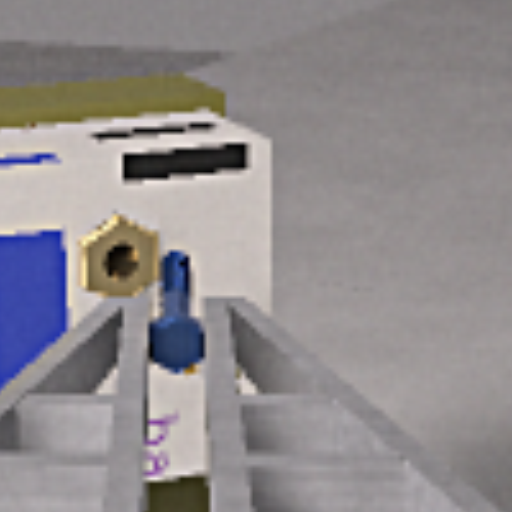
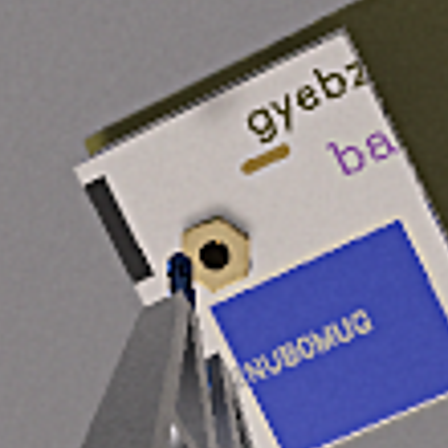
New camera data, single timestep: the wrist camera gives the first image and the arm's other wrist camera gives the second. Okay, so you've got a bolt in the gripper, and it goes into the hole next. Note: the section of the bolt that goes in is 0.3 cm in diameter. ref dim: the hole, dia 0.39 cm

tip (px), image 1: [175, 264]
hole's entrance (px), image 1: [121, 261]
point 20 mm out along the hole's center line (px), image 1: [186, 314]
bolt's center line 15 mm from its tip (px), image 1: [176, 309]
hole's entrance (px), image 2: [214, 255]
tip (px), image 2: [179, 263]
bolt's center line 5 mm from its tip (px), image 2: [181, 285]
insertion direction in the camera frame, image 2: [0.16, -0.15, 0.98]
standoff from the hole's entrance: 10.3 mm
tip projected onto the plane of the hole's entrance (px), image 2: [190, 245]
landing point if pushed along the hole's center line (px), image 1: [142, 239]

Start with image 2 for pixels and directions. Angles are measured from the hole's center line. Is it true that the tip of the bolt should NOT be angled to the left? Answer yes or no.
yes

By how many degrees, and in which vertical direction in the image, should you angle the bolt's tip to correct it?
17° down

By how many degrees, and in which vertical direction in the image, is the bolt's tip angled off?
17° up
